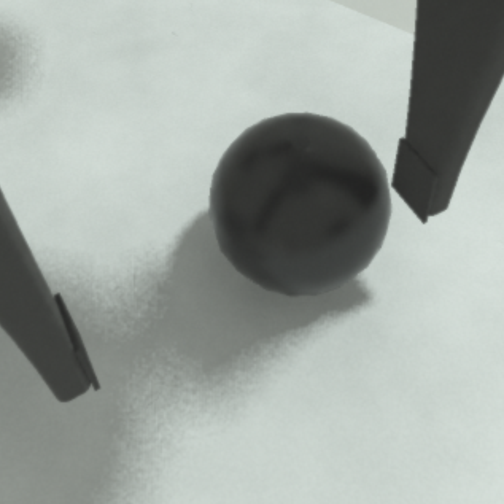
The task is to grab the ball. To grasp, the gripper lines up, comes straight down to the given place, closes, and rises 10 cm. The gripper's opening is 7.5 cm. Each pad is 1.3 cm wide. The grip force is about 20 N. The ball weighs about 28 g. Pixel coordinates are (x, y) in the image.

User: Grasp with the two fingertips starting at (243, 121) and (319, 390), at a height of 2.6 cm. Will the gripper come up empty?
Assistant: No
